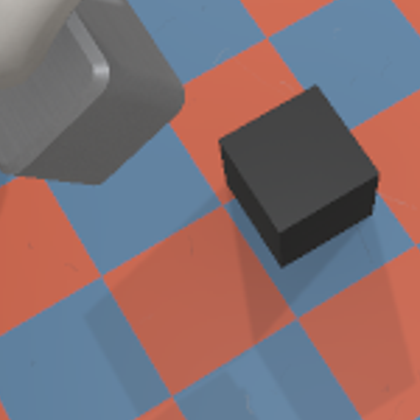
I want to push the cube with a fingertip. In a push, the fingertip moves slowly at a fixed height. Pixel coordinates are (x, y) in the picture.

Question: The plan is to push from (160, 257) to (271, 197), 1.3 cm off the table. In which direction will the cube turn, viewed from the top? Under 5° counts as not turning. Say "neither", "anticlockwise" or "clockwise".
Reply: neither

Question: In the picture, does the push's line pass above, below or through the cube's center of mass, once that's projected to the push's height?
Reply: Through it

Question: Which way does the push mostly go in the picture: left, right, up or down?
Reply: right
